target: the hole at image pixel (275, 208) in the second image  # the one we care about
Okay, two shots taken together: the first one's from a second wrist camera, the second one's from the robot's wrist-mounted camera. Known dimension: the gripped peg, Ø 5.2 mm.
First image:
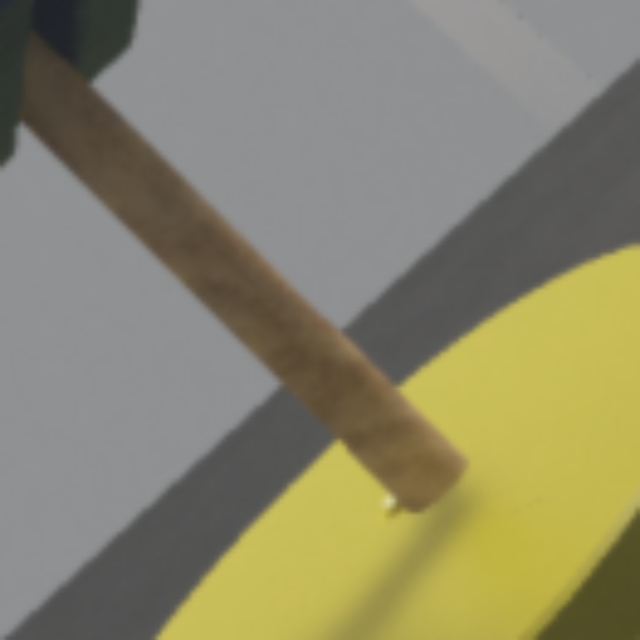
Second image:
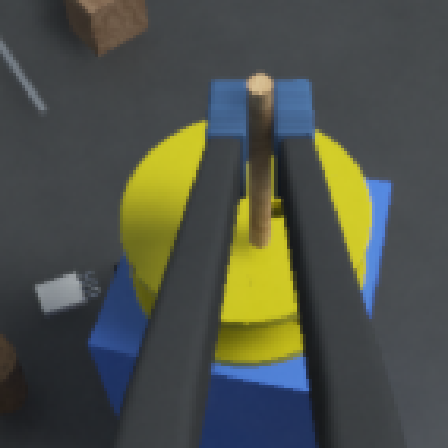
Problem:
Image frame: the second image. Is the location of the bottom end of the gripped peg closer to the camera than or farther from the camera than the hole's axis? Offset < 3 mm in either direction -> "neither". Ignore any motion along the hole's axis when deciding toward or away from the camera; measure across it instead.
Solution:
closer
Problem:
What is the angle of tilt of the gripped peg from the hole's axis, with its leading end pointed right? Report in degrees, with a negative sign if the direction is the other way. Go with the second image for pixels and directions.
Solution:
-1.2
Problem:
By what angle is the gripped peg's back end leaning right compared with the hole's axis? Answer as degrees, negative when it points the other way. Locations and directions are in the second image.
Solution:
1.2
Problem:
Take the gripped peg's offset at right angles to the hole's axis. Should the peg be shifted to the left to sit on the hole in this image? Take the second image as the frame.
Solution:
No
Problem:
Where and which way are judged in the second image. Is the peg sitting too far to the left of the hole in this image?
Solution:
Yes
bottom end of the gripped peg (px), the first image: [438, 486]
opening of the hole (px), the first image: [409, 488]
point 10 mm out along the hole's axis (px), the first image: [303, 386]
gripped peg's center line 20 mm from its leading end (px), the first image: [213, 261]
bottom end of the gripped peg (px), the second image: [259, 239]
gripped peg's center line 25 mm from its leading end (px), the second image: [260, 182]
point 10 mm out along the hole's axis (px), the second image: [275, 186]
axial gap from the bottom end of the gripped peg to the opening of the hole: 2 mm
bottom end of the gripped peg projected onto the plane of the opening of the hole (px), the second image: [260, 243]
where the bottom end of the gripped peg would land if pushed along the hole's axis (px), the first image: [457, 504]
